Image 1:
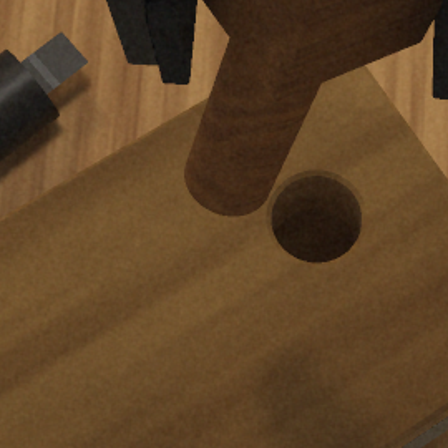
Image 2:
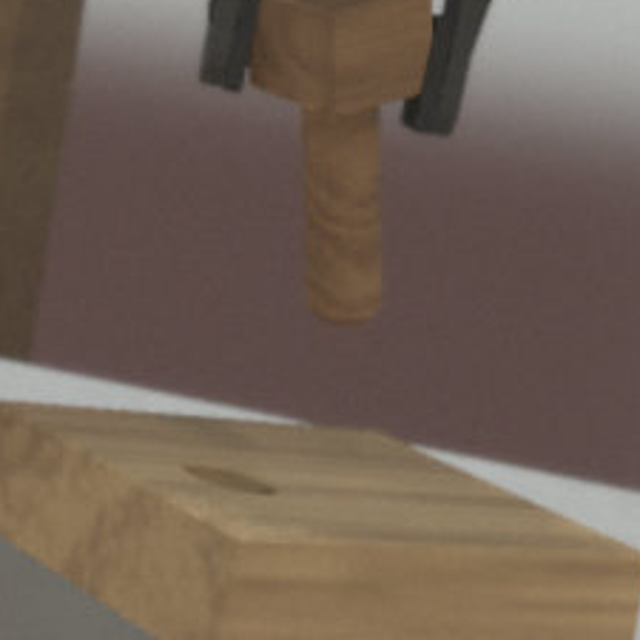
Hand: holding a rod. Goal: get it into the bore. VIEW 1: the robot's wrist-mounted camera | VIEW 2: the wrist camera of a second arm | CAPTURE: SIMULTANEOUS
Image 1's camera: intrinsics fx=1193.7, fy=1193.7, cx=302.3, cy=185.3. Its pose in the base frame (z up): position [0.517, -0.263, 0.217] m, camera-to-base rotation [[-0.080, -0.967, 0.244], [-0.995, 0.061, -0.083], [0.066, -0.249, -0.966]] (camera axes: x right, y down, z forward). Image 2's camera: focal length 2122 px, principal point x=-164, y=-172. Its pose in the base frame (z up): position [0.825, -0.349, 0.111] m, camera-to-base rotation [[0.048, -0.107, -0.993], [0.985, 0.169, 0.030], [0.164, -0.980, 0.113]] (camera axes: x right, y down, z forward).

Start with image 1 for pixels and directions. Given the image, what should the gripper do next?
Swing the rod's back end 15° left and 13° toward the camera, pivoting on its tip. Shift the rod 11 mm right and 3 mm away from the camera. Then push it straight in.
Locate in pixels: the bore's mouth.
x=316, y=217
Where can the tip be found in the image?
x=224, y=186
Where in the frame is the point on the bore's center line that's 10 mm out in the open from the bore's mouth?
x=319, y=192
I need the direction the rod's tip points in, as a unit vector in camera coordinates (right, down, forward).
[-0.27, 0.52, 0.81]
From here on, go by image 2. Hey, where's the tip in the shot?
x=343, y=315
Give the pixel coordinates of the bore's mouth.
x=230, y=477
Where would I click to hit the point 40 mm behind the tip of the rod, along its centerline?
x=338, y=16
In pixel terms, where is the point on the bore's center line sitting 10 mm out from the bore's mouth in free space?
x=246, y=399
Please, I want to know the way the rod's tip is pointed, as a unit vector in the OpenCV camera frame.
[0.06, 0.98, 0.19]
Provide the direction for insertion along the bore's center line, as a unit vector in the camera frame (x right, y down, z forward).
[-0.21, 0.98, -0.03]
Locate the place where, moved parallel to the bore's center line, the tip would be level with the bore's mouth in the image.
x=308, y=488
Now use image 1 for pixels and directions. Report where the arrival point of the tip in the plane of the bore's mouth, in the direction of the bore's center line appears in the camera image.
x=232, y=243
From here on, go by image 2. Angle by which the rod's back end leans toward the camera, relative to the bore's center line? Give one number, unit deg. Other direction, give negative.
16
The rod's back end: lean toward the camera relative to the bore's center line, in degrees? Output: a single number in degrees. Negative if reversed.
16
